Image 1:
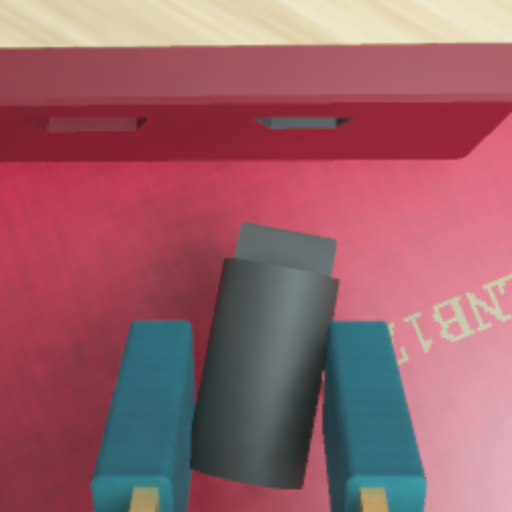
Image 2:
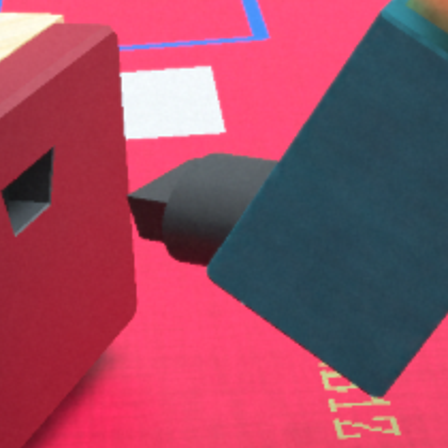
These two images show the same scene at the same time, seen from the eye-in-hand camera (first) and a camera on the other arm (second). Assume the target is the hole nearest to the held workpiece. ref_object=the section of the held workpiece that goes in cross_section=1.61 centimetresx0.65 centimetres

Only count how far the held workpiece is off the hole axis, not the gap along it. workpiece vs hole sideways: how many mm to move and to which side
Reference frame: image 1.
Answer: 2.6 mm, right
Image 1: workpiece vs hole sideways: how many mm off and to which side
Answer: 2.6 mm, left
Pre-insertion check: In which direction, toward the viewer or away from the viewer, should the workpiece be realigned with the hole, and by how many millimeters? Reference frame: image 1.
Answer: Away from the viewer, 1.7 mm
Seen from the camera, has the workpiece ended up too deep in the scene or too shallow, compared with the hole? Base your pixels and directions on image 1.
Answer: Too shallow
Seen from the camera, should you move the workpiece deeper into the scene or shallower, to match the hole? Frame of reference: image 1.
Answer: Deeper
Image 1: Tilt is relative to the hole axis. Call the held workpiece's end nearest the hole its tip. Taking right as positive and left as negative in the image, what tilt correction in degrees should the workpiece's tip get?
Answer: -11°
